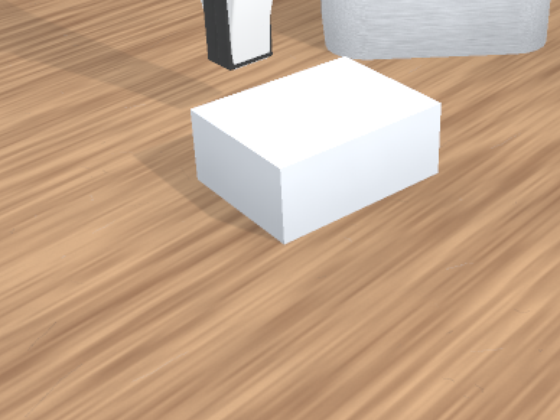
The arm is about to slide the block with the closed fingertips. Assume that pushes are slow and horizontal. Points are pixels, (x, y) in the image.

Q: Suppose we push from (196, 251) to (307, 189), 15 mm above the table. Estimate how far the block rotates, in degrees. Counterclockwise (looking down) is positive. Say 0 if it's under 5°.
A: 14
